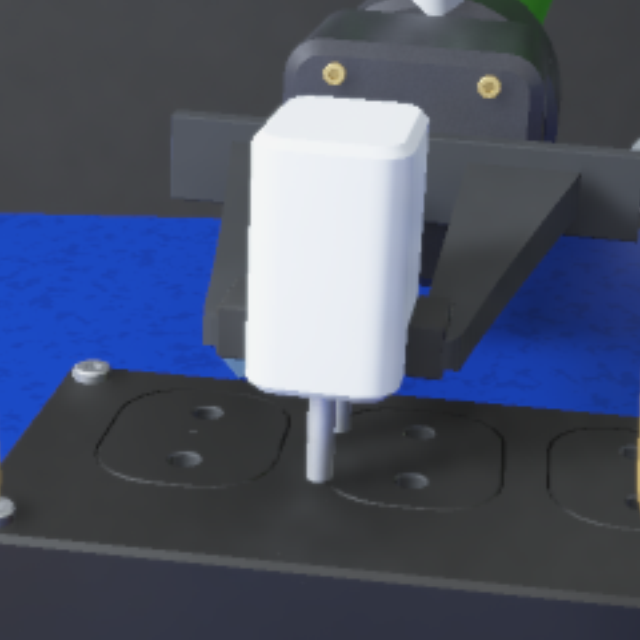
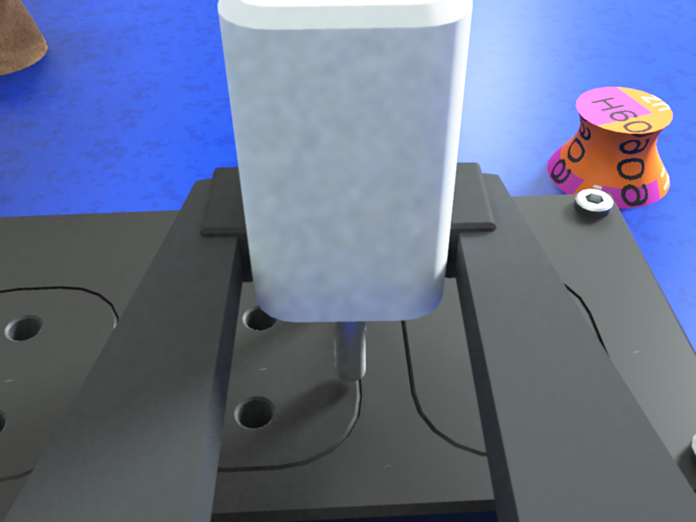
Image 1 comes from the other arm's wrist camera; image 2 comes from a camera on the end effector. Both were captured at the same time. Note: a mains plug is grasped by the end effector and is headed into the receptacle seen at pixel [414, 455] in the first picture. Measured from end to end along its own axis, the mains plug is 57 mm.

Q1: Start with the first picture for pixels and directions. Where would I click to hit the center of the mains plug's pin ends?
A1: [328, 453]

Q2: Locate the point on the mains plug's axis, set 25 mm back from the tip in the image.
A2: [335, 314]

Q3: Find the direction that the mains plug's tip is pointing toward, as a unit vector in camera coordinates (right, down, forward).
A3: [-0.06, 0.94, 0.33]

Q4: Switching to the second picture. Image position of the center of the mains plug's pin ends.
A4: [349, 325]

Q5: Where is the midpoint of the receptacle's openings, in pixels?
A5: [258, 361]

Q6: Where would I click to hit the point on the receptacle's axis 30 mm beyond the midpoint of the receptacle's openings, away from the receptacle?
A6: [235, 202]

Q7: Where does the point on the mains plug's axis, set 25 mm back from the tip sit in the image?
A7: [347, 196]

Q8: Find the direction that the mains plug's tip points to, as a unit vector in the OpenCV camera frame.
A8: [0.01, 0.75, 0.66]

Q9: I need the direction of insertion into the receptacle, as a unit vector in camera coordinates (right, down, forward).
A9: [0.01, 0.76, 0.65]

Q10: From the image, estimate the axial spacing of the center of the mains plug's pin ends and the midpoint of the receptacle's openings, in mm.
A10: 1.5

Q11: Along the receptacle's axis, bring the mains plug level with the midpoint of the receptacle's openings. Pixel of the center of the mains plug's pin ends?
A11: [349, 332]

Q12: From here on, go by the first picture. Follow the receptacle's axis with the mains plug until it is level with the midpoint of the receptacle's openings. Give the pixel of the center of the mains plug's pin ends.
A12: [328, 461]

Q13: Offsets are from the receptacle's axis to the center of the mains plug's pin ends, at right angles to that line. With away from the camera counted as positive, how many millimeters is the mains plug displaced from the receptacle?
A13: -4.2 mm

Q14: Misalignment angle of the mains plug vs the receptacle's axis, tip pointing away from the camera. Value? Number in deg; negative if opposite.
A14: -1

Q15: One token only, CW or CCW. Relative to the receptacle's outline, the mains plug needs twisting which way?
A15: CCW

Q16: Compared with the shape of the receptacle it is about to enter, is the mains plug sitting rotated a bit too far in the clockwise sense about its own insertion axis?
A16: Yes

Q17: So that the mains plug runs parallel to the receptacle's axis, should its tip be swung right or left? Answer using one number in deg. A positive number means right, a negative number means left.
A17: 0

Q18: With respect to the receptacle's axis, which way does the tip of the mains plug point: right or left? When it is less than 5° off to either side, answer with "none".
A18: none

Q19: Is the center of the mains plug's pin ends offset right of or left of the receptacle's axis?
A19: left
